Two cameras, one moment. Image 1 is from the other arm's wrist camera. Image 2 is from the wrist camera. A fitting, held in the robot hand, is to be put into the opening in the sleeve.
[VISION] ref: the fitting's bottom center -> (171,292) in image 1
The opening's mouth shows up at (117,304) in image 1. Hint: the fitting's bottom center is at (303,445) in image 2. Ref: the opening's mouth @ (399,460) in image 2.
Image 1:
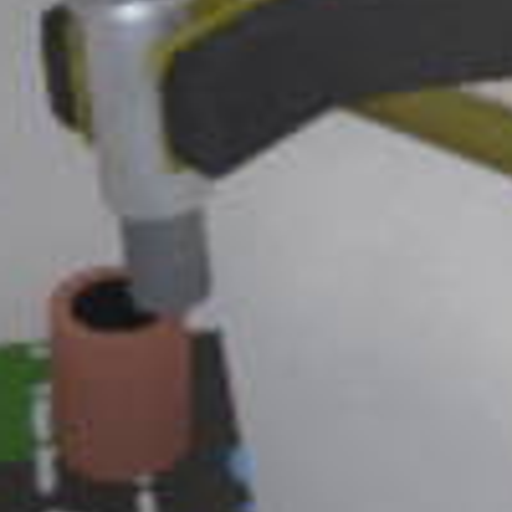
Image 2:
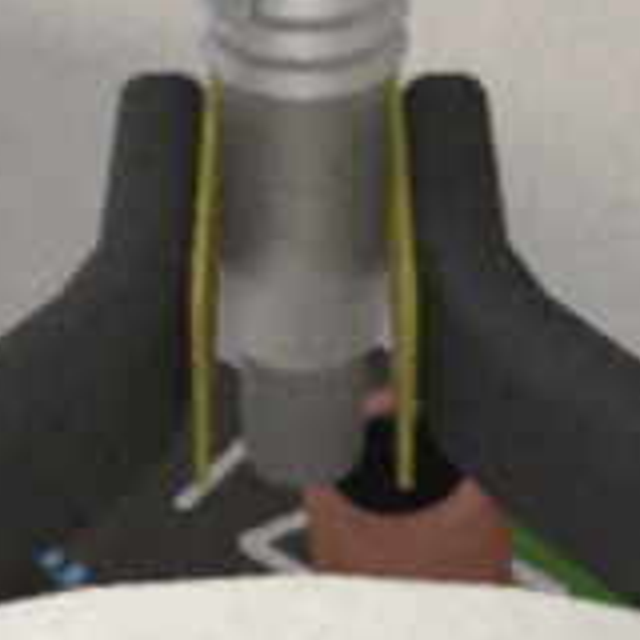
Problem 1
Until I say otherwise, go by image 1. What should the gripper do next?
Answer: Swing the fitting's top 6 degrees right and 4 degrees closer to the camera, pivoting on its bottom. Move the fitting 0.57 cm left and 0.37 cm farther from the camera. Then slide it straight in.
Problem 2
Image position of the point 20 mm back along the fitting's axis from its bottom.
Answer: (148,122)
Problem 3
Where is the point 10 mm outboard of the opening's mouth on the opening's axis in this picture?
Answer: (115,224)
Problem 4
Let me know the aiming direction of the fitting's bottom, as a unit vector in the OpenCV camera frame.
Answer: [0.11, 0.93, 0.36]
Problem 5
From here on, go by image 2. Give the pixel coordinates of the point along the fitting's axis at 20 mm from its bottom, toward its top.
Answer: (303,221)
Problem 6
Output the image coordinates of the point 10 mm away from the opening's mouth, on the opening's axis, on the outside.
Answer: (384,357)
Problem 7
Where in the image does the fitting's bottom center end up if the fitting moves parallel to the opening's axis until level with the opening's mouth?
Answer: (310,483)
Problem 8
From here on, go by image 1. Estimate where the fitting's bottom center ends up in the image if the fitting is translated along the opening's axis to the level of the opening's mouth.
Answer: (172,323)
